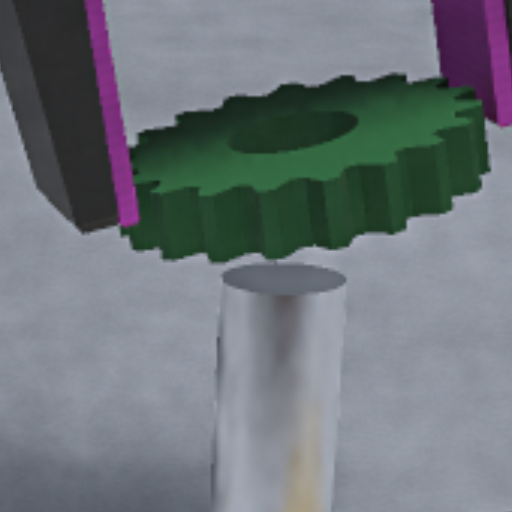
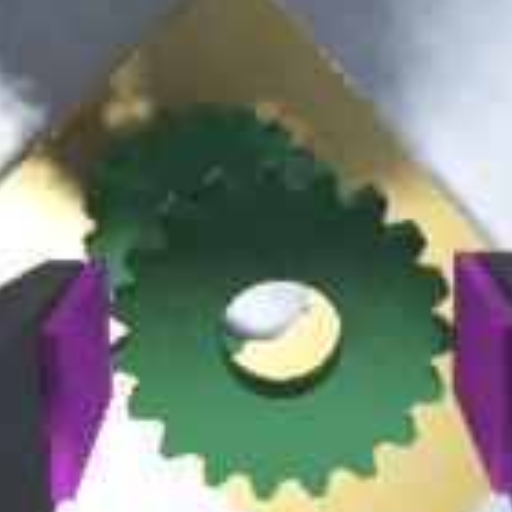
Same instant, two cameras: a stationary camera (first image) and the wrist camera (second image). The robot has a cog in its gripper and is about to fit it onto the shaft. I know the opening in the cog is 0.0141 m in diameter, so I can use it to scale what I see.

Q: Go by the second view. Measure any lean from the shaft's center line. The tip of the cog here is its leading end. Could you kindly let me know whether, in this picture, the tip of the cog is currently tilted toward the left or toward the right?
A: The tip is tilted toward the right.

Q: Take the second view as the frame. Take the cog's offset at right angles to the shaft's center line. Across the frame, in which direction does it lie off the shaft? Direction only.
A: right

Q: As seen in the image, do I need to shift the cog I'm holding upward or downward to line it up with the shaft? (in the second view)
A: upward

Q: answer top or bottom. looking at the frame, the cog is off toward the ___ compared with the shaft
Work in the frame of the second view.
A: bottom
